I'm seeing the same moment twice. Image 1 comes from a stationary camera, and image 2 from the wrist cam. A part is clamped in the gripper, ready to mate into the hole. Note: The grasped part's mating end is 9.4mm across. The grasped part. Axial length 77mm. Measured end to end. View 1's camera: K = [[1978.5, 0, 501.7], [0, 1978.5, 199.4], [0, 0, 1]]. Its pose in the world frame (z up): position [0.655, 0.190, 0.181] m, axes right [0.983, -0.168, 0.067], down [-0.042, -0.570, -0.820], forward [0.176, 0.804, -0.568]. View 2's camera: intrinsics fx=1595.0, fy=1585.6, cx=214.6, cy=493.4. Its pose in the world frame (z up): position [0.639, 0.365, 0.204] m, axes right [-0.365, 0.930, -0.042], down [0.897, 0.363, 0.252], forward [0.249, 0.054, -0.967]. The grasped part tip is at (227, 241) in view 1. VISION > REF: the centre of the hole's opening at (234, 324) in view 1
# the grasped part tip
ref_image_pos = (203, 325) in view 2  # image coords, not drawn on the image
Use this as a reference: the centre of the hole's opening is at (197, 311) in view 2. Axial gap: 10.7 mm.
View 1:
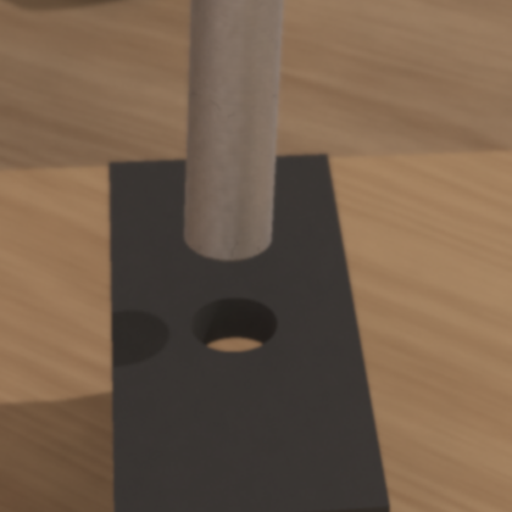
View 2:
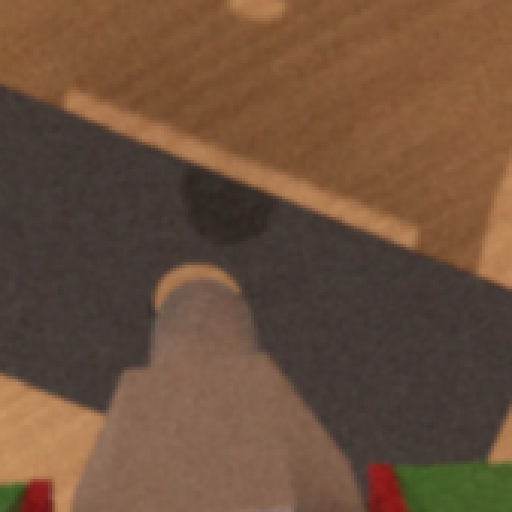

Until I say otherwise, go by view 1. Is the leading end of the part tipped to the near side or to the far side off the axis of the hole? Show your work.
If it were straight, the part would be seen about 54° from end-on
It's seen about 59° from end-on
Its tail end leans 59 - 54 = 5° to the far side, so its leading end points to the near side
Final answer: near side
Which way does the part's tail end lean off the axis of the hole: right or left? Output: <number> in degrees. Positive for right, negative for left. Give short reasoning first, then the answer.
Leading end at (227, 241)
20 mm back along its center line: (234, 78)
If it were straight, that would be at (225, 86)
The difference has a component of 9.0 px right
At about 9.69 px/mm, that's 9.0 / 9.69 = 0.9 mm
Its tail end leans asin(0.9 / 20) = 3° that way, so its leading end points left
Final answer: 3
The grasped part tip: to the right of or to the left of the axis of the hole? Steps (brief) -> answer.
Leading end at (227, 241), hole at (234, 324)
Gap along the axis ≈ 10.7 mm
Pushed straight in, it lands at (228, 318)
Its miss has a component of 5.4 px left
Scale that way ≈ 8.98 px/mm
Offset = 5.4 / 8.98 = 0.6 mm
Final answer: left
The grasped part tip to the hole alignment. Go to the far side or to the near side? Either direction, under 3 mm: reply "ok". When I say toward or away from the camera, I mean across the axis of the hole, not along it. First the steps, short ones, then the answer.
Leading end at (227, 241), hole at (234, 324)
Gap along the axis ≈ 10.7 mm
Pushed straight in, it lands at (228, 318)
Its miss has a component of 5.8 px to the far side
Scale that way ≈ 5.53 px/mm
Offset = 5.8 / 5.53 = 1.0 mm
Final answer: ok
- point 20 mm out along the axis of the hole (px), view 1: (232, 176)
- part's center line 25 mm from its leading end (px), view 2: (206, 394)
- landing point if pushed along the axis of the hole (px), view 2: (208, 310)
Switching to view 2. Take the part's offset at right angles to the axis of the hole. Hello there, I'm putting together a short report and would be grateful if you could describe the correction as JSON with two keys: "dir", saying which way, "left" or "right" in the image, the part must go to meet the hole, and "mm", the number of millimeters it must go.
{"dir": "left", "mm": 1.2}
